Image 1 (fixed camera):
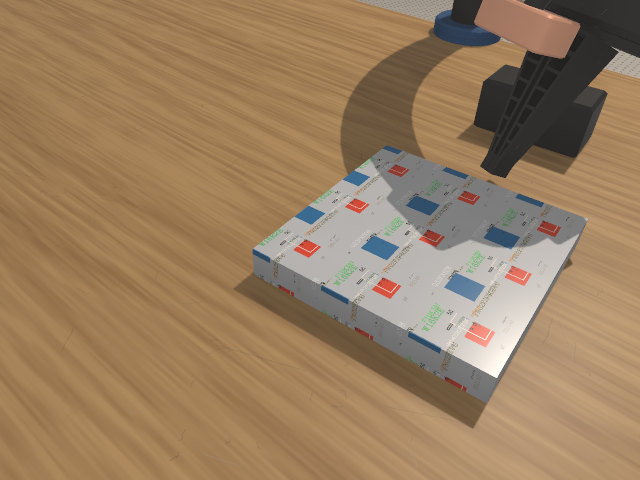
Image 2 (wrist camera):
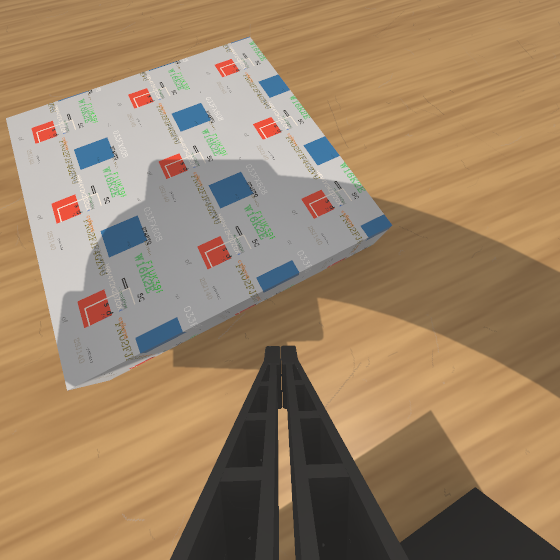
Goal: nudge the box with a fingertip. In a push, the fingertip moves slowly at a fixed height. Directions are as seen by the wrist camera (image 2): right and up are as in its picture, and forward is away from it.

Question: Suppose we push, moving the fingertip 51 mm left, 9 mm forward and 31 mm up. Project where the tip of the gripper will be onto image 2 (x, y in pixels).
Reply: (182, 299)

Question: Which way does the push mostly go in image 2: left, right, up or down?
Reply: left

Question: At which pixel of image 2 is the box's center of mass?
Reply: (190, 181)

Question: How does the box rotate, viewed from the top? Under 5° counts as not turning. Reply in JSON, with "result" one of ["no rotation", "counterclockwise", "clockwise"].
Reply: {"result": "clockwise"}

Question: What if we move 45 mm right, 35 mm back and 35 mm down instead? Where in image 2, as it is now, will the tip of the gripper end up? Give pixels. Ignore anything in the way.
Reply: (426, 525)
